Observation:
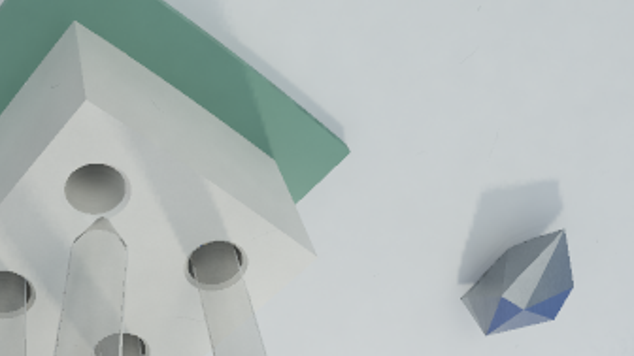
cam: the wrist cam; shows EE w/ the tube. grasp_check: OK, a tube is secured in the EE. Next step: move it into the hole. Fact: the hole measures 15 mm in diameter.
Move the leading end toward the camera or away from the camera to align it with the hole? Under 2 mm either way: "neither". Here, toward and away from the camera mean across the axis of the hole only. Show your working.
Leading end at (103, 222), hole at (95, 192)
Gap along the axis ≈ 17.2 mm
Pushed straight in, it lands at (97, 179)
Its miss has a component of 12.0 px toward the camera
Scale that way ≈ 3.43 px/mm
Offset = 12.0 / 3.43 = 3.5 mm
=> Away
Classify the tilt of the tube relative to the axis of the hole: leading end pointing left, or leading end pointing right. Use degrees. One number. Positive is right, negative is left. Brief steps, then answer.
Leading end at (103, 222)
30 mm back along its center line: (92, 313)
If it were straight, that would be at (114, 314)
The difference has a component of 21.5 px left
At about 5.18 px/mm, that's 21.5 / 5.18 = 4.2 mm
Its rear end leans asin(4.2 / 30) = 8° that way, so its leading end points right
=> 8
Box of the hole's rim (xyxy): [64, 166, 126, 217]
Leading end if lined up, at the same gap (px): (100, 235)
